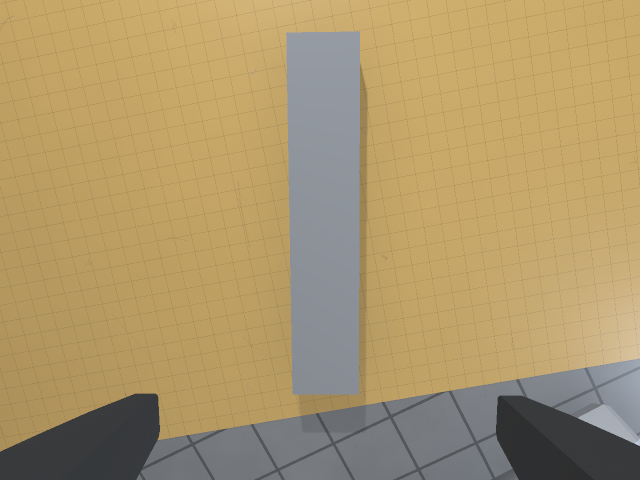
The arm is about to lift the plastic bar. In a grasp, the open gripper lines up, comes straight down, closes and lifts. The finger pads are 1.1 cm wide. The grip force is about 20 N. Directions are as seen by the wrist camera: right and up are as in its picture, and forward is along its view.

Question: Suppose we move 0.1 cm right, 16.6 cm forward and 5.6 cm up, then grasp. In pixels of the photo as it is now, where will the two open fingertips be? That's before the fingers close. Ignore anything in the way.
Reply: (256, 219) and (391, 219)

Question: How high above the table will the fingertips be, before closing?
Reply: 0.7 cm

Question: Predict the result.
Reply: It's held firmly, and lifts cleanly.
